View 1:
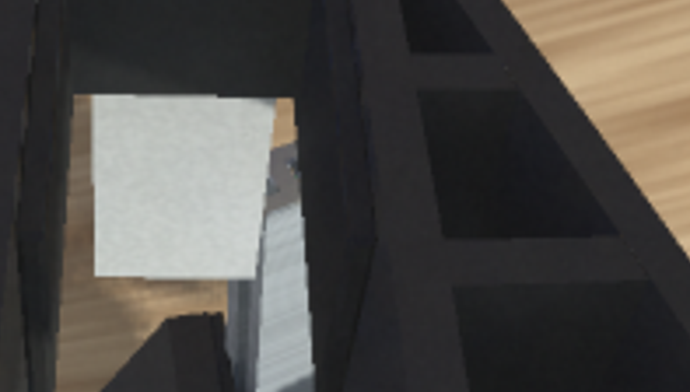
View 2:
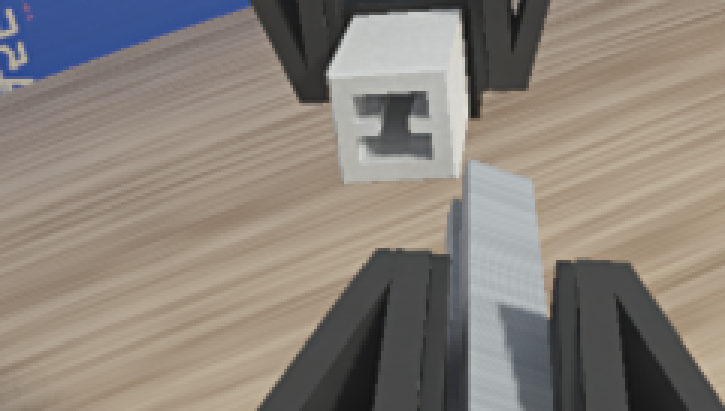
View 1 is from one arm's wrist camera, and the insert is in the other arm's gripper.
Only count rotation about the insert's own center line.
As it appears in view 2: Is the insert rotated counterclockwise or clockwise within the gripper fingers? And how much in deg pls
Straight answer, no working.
clockwise, 17 degrees
